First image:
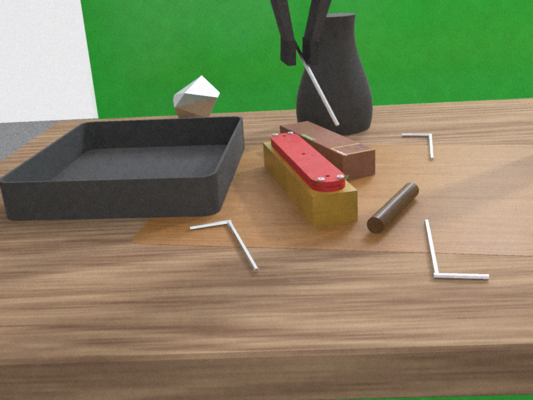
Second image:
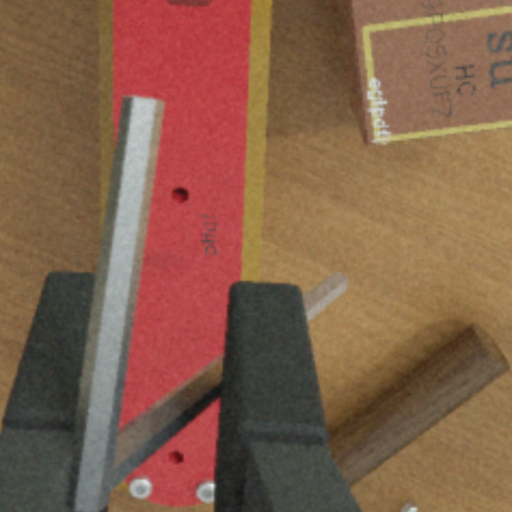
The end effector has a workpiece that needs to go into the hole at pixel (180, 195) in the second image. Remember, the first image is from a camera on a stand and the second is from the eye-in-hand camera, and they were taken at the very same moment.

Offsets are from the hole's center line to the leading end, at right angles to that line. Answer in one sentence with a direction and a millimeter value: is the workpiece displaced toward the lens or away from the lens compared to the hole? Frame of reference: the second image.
It is displaced 5.5 mm away from the lens.

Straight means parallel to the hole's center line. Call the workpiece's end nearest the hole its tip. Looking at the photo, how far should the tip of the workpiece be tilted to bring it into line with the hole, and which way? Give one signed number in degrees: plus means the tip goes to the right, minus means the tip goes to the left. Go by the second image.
-19°

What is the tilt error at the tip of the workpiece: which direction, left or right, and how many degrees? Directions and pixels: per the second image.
Right, 19°

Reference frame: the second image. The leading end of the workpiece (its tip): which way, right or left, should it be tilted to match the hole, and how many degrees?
Left, 19°

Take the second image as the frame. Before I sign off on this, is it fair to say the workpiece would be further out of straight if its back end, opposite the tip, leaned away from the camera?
No

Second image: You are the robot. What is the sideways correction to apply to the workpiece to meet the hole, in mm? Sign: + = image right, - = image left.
-28.1 mm
